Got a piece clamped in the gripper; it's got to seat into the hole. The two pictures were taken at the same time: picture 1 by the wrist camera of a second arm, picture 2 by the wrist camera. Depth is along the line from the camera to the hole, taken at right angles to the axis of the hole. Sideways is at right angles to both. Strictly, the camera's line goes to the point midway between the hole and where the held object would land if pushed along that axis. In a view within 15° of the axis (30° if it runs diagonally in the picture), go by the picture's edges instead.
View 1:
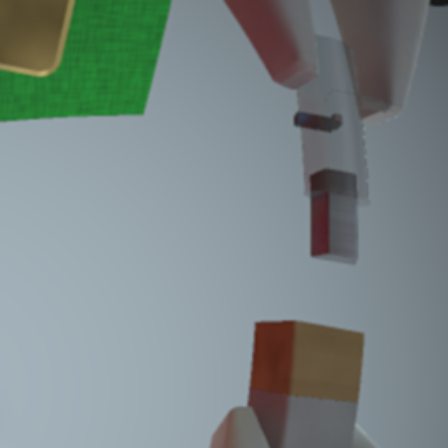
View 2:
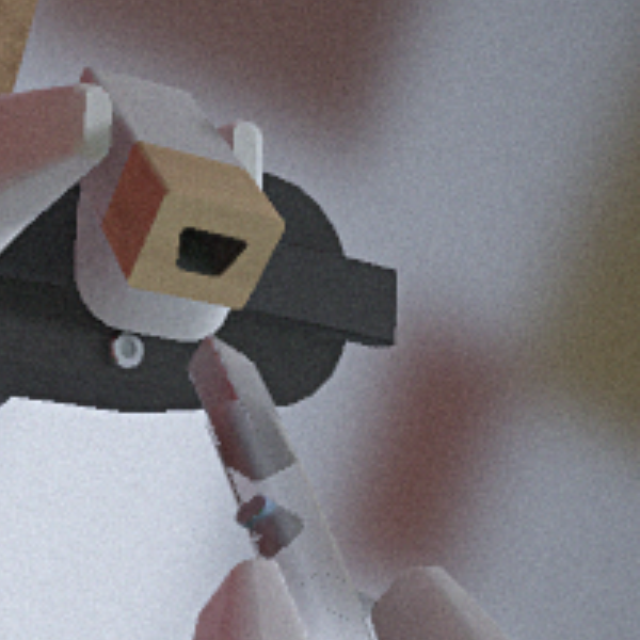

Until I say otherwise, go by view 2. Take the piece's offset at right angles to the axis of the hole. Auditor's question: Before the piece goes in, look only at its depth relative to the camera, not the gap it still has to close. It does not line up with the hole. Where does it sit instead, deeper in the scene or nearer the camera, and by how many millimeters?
Deeper in the scene, 3.5 mm
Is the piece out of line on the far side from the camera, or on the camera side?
On the far side from the camera, 3.5 mm.
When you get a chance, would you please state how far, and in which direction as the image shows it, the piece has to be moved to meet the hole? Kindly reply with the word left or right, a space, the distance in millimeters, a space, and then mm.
right 3.7 mm
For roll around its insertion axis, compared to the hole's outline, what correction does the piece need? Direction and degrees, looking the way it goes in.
Counterclockwise 20.5°
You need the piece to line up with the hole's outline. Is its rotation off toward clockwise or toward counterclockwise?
It's off toward clockwise.
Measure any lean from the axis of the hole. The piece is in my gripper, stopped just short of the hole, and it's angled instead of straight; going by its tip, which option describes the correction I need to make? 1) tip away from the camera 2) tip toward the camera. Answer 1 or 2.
1
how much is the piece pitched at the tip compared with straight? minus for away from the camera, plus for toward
+1.6°
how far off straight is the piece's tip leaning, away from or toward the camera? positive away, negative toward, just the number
-1.6°
